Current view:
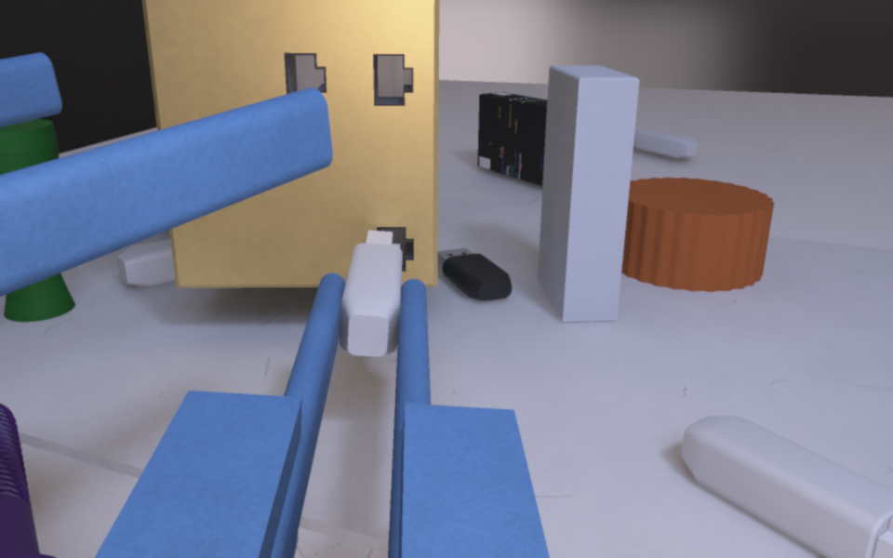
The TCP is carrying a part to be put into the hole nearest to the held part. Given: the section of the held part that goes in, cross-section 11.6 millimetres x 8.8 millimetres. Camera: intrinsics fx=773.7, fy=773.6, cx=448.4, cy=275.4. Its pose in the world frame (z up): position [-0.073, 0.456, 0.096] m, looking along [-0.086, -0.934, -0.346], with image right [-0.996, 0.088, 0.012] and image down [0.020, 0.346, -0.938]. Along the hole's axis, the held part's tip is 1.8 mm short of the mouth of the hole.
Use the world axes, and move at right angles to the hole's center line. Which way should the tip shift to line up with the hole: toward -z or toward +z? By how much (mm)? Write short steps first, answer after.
Move to the right ≈ 3.3 mm, along [-0.99, 0.04, -0.12]
Move away from the viewer ≈ -0.2 mm, along [0.12, -0.01, -0.99]
z: 3.3 × -0.12 + -0.2 × -0.99 = -0.2 mm
Answer: 0.2 mm -z
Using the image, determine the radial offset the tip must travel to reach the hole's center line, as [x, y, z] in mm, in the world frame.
[-3.3, 0.2, -0.2]
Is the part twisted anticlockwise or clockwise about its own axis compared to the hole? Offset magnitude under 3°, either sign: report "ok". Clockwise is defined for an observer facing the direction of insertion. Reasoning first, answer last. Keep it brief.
Across its tip, its midline runs from x=363, y=249 to x=395, y=252
Matched to the hole, that would run from x=363, y=251 to x=395, y=250
So it's rolled about 5° clockwise
Answer: clockwise
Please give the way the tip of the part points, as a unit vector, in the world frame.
[-0.05, -1.00, 0.00]
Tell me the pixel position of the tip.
x=379, y=251
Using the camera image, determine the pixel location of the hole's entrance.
x=391, y=249
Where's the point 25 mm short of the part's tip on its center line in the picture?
x=375, y=283
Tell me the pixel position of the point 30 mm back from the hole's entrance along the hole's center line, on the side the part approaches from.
x=388, y=288
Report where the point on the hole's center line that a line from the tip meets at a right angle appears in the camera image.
x=391, y=251
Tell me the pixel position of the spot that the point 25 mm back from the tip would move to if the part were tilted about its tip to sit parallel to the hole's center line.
x=375, y=283
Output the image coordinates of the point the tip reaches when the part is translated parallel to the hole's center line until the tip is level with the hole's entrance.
x=379, y=248
